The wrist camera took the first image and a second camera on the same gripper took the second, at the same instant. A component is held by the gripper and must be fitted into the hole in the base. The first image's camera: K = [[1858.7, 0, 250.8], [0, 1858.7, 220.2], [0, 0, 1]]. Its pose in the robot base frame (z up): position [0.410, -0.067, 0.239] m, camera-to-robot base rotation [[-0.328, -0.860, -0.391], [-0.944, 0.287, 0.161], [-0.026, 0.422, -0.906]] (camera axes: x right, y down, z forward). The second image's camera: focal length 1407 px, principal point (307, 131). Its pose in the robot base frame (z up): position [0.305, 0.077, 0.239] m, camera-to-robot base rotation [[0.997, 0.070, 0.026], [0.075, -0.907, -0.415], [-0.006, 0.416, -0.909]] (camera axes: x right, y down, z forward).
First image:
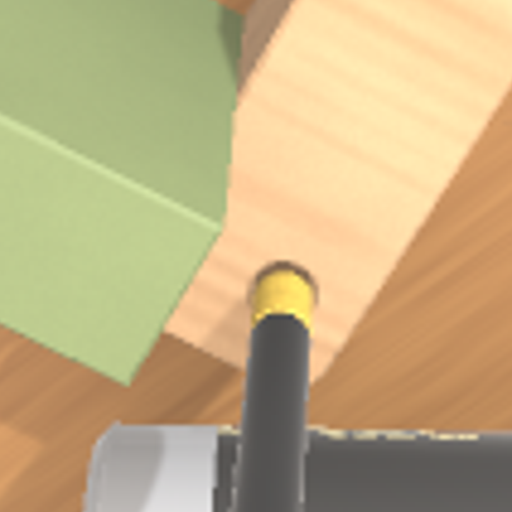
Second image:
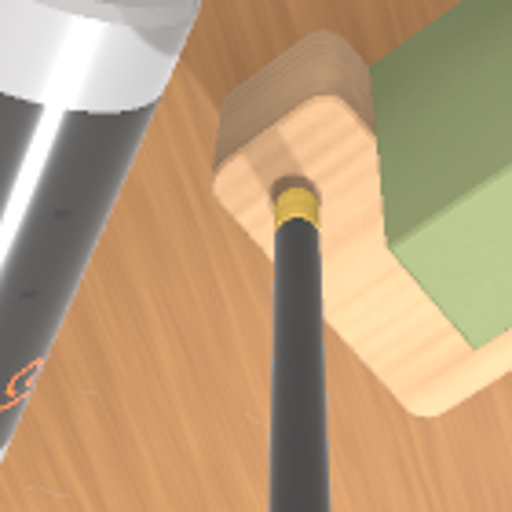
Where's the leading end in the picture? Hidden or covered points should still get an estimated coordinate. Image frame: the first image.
(283, 294)

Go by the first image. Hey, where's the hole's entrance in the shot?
(282, 294)

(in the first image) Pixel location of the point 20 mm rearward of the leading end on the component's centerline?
(277, 373)

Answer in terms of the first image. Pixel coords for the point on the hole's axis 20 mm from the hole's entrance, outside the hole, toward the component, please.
(280, 372)

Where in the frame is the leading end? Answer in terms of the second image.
(297, 205)

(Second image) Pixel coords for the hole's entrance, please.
(294, 199)

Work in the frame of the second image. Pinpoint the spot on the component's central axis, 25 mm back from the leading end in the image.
(297, 280)

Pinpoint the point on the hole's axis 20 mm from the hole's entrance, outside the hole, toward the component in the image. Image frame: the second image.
(292, 259)

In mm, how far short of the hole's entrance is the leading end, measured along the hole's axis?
1.4 mm

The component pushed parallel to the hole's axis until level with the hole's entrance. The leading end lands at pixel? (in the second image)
(297, 201)

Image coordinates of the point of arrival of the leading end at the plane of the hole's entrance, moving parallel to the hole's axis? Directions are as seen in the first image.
(283, 289)

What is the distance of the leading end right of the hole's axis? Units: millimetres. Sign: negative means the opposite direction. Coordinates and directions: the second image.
0.5

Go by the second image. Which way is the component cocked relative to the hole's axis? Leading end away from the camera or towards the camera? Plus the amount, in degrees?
1° away

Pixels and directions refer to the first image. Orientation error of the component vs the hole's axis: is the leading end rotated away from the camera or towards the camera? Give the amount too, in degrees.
0°
